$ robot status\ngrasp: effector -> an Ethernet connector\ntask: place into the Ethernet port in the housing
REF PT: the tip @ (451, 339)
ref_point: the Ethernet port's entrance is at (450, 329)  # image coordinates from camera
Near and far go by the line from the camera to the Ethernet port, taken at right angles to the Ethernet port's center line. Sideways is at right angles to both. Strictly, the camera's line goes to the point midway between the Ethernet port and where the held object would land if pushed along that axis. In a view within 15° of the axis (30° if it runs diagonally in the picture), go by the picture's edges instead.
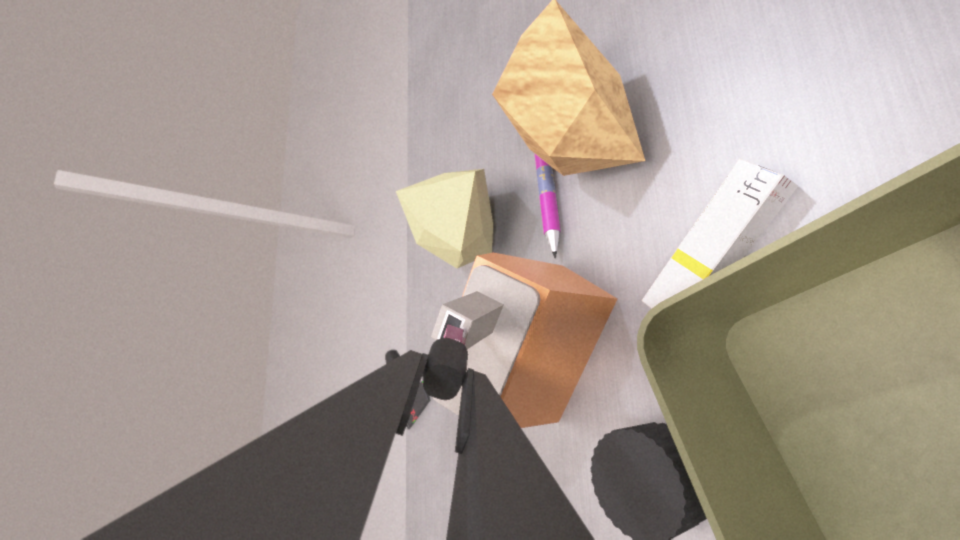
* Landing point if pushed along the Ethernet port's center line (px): (457, 335)
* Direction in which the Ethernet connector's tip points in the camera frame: [0.02, -0.26, 0.97]
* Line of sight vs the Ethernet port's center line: 32.0°
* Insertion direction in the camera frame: [0.41, -0.11, 0.90]
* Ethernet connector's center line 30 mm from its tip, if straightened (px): (409, 362)
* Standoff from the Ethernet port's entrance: 5.7 mm
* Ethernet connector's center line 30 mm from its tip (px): (443, 376)
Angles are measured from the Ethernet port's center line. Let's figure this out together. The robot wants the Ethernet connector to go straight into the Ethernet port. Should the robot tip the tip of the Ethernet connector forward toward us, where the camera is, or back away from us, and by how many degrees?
Forward toward us, 16.3 degrees.
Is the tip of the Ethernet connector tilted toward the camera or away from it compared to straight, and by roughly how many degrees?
Away from the camera, 16.3°
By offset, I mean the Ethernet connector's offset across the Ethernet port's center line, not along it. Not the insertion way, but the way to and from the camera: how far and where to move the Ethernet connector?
1.5 mm farther from the camera
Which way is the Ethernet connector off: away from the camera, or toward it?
toward
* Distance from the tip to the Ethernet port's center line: 4.0 mm
